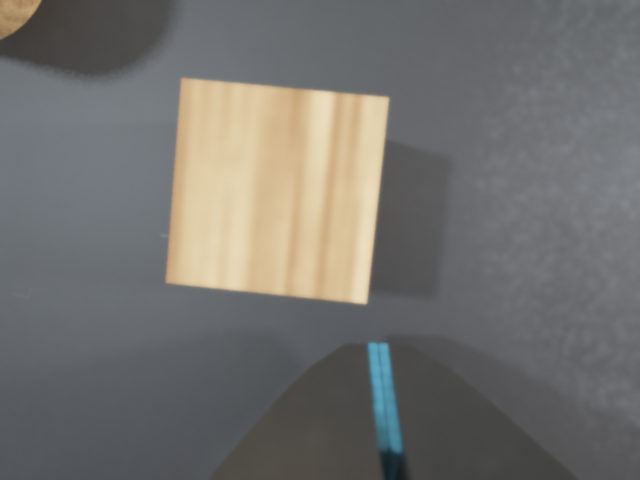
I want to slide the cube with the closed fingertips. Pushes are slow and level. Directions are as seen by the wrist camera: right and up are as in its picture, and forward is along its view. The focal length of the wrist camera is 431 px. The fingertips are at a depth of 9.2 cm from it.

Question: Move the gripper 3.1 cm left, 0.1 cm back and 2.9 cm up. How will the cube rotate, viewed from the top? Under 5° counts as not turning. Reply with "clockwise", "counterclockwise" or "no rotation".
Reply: clockwise

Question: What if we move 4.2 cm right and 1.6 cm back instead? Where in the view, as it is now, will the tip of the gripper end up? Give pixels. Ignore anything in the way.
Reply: [625, 386]
